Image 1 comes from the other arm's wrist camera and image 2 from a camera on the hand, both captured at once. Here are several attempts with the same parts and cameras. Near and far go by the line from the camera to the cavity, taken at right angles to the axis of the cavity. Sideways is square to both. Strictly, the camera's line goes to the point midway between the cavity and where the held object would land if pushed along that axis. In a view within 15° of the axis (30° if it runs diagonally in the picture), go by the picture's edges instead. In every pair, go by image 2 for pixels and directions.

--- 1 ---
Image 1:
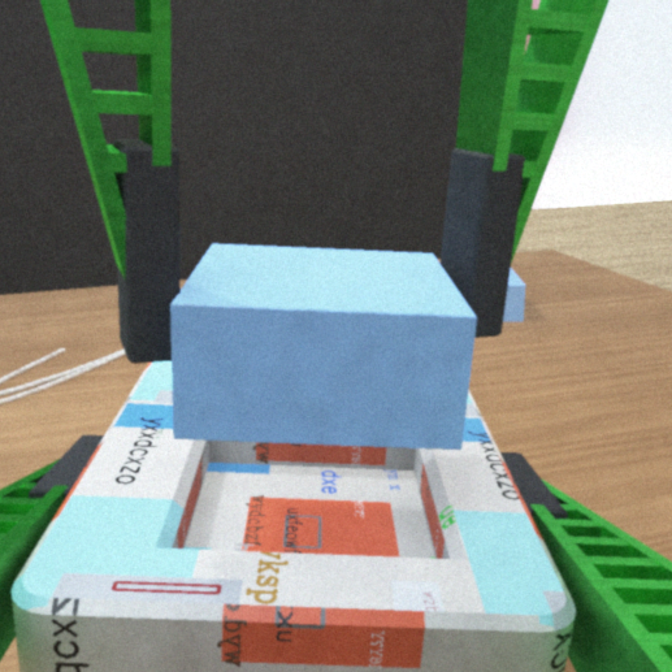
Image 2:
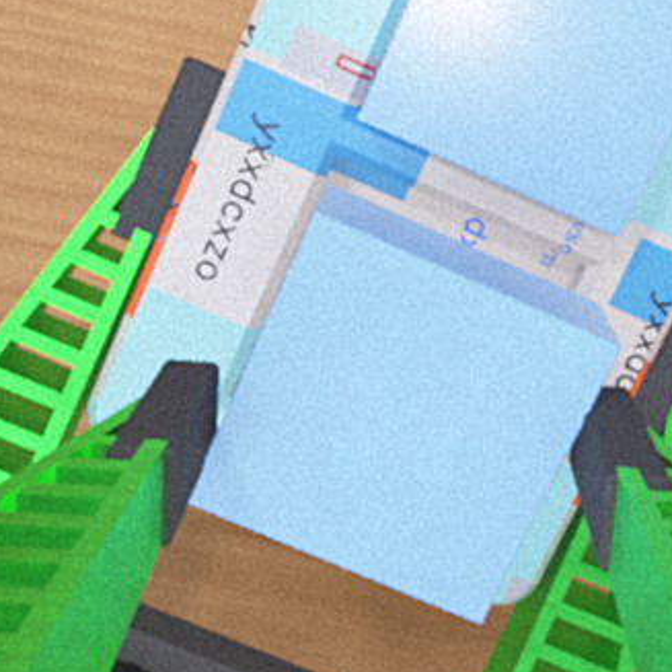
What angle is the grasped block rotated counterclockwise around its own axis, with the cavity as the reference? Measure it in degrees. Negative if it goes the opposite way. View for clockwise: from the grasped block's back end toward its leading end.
0
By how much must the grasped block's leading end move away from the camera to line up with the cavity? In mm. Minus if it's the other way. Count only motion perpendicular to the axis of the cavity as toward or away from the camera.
0
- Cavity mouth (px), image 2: x=407, y=335
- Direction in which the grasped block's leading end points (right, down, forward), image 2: [-0.02, -0.20, 0.98]

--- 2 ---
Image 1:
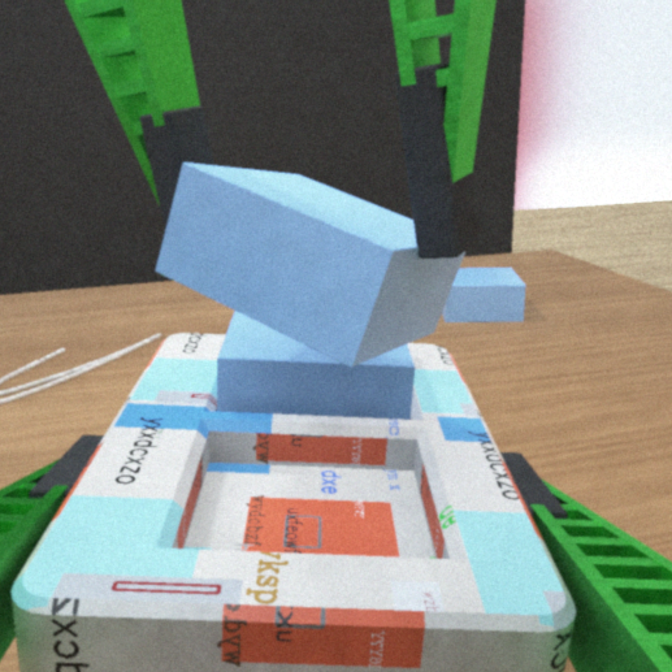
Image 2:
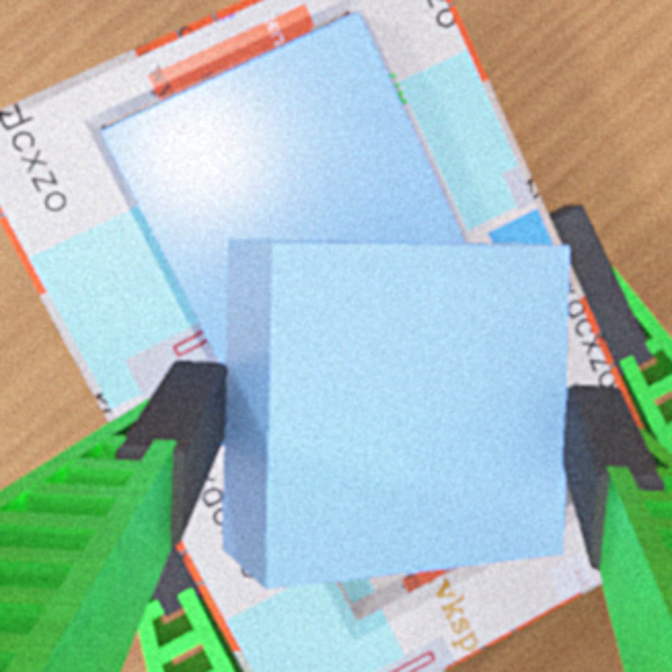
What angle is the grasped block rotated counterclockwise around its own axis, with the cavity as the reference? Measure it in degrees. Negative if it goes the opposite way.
-28
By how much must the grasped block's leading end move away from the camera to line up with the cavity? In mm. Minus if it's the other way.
24
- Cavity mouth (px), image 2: x=419, y=458
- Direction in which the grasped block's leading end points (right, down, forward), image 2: [-0.44, 0.00, 0.90]

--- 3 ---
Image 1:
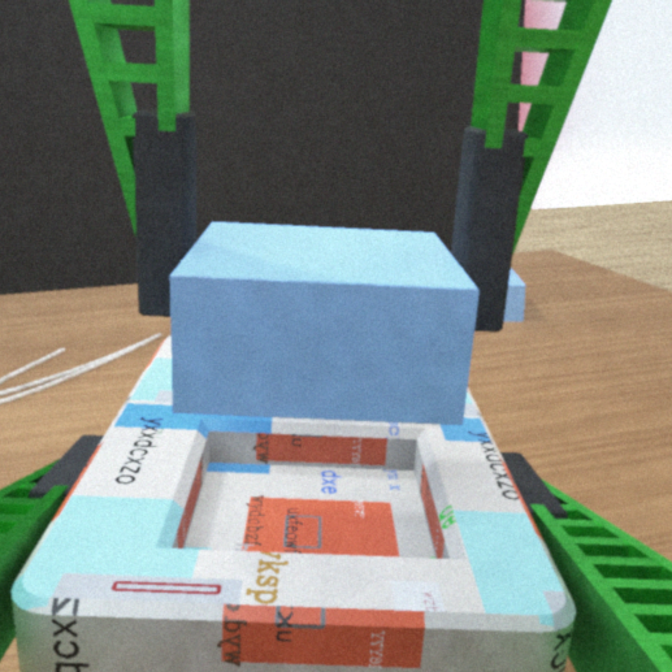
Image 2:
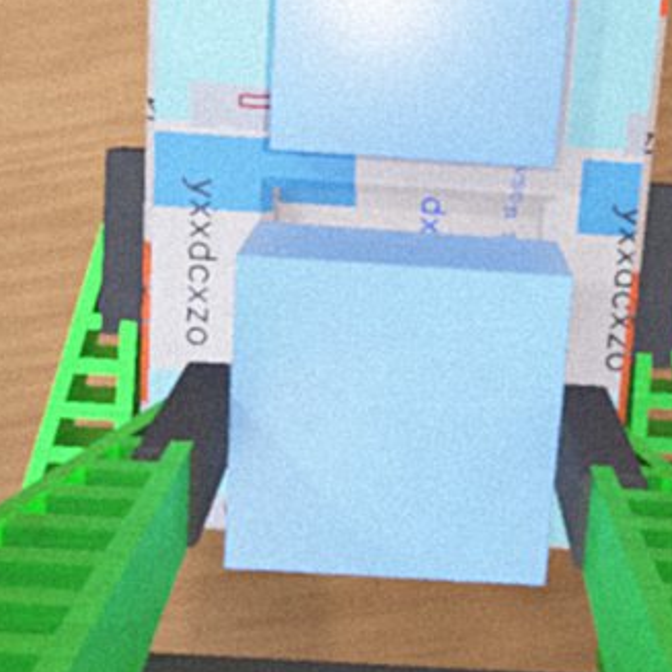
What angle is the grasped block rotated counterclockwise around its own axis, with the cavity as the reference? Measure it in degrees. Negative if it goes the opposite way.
0
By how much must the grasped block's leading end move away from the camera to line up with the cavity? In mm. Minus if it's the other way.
0
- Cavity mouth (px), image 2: x=401, y=329
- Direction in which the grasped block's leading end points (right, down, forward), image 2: [-0.02, -0.20, 0.98]

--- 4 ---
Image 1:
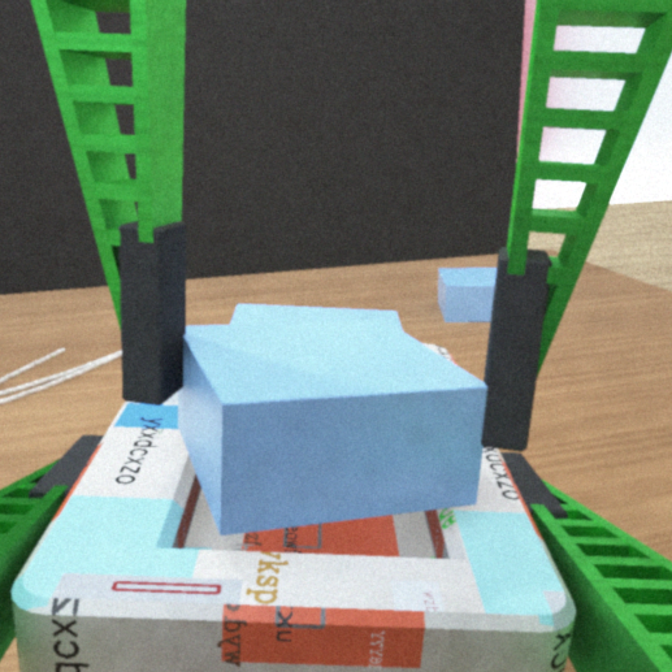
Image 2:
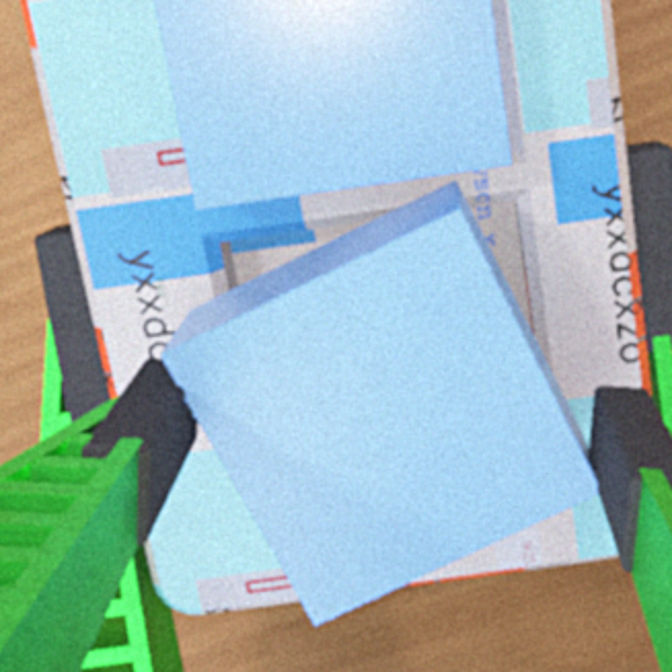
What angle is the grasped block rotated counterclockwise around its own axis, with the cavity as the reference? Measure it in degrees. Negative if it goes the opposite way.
18
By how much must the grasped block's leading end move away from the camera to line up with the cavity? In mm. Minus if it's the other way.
0
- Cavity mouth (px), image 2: x=390, y=365
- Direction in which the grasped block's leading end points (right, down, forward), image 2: [-0.02, -0.20, 0.98]

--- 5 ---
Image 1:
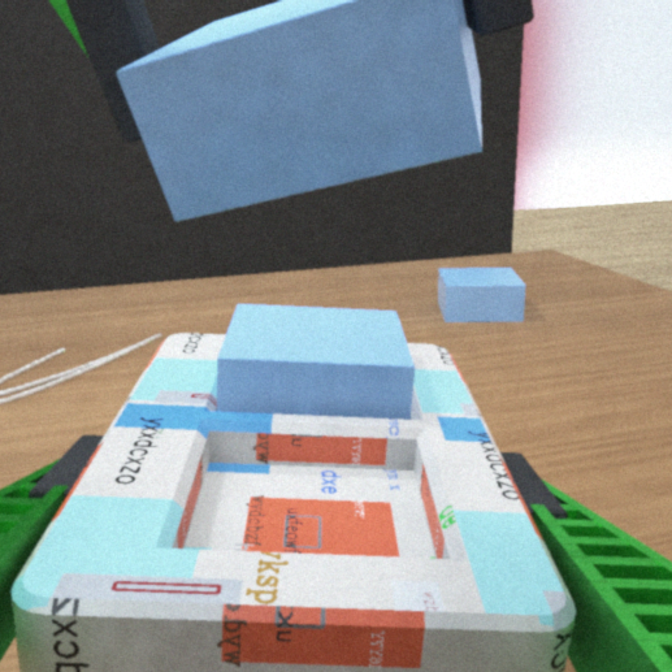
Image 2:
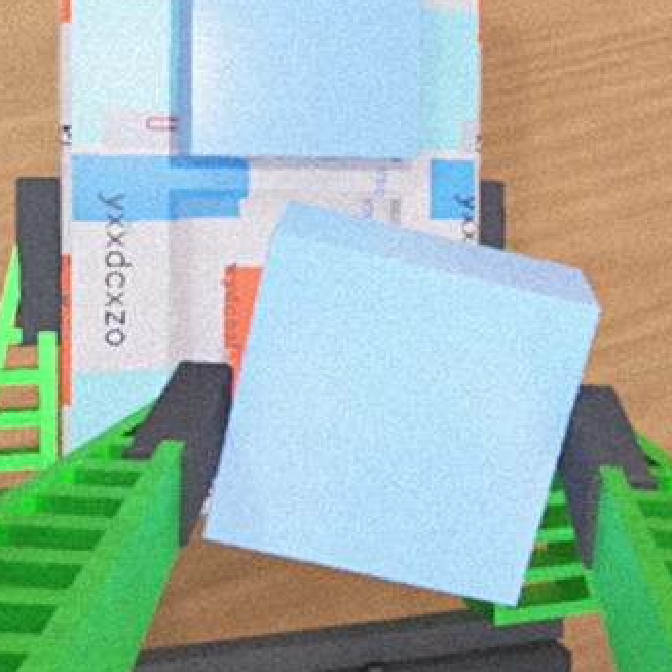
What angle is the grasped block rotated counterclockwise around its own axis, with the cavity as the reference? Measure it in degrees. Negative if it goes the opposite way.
-11
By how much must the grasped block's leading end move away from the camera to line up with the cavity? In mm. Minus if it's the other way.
-2
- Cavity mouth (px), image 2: x=294, y=313
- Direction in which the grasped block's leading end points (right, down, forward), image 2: [-0.02, -0.20, 0.98]

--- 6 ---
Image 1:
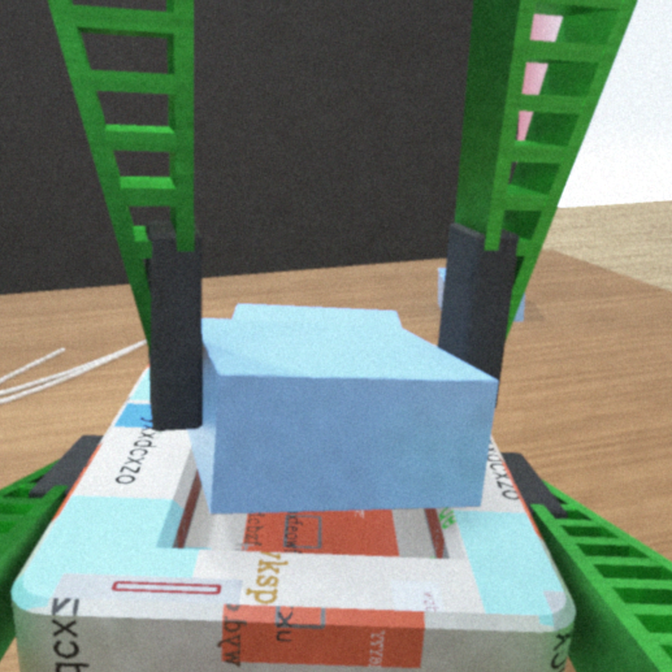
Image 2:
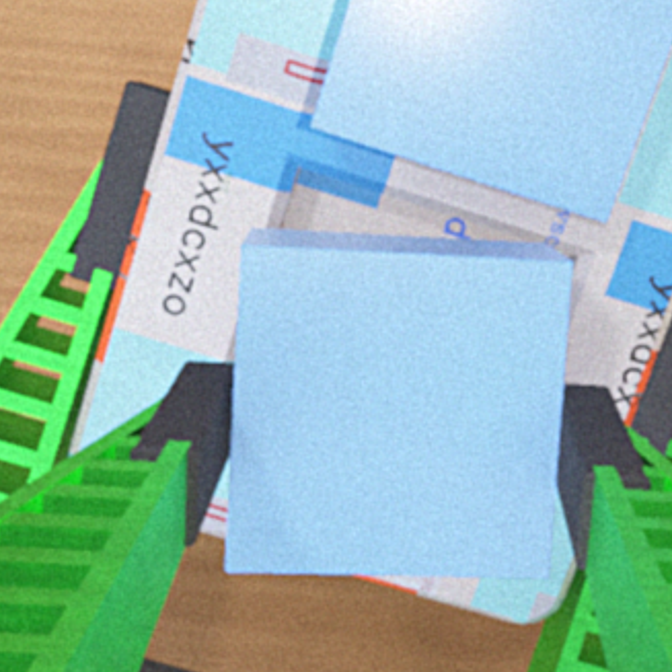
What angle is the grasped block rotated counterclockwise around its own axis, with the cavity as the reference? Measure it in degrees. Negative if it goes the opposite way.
14
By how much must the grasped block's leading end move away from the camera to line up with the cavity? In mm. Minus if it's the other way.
-3
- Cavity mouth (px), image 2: x=394, y=350
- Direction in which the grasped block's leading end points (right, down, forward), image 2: [-0.10, -0.10, 0.99]
